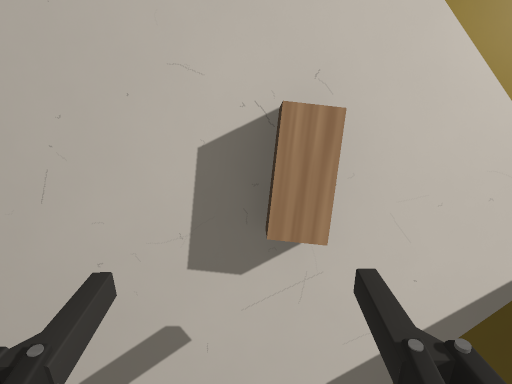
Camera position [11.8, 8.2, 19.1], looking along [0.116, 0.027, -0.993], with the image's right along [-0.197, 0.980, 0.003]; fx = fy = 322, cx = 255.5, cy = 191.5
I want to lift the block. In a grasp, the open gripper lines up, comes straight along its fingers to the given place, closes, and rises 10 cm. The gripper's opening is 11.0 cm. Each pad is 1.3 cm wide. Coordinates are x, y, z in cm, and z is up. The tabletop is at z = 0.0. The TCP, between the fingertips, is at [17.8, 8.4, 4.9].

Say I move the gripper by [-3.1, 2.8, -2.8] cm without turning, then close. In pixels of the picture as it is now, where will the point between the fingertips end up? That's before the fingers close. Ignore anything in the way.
[299, 216]

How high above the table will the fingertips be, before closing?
2.1 cm

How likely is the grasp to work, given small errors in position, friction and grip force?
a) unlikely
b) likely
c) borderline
b

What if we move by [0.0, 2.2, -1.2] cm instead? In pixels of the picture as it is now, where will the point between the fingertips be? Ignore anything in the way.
[279, 281]

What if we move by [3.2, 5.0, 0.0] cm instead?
[324, 366]

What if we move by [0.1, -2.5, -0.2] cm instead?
[181, 273]
